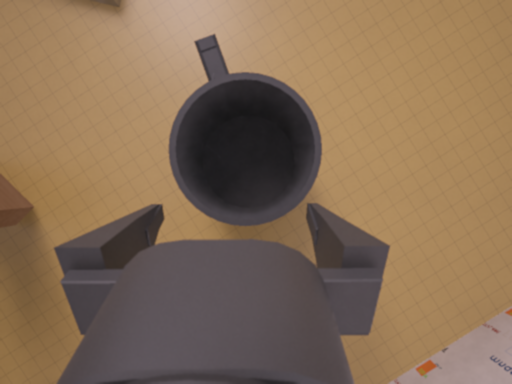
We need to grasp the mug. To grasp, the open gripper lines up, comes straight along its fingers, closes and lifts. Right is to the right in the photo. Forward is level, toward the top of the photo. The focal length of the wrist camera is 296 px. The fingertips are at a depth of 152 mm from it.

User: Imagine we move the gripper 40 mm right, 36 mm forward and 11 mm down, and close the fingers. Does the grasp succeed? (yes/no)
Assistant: yes

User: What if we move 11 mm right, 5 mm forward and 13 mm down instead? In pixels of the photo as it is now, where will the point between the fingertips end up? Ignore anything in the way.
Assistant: (256, 199)

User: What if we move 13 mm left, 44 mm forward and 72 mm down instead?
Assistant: (223, 144)

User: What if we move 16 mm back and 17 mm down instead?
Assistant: (237, 235)

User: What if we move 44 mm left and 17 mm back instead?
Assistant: (149, 245)

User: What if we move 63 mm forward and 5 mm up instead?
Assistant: (234, 83)

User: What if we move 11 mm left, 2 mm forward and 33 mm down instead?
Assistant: (220, 202)

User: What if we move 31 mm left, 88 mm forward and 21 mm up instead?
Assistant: (159, 11)

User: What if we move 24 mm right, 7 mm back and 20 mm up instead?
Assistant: (286, 230)
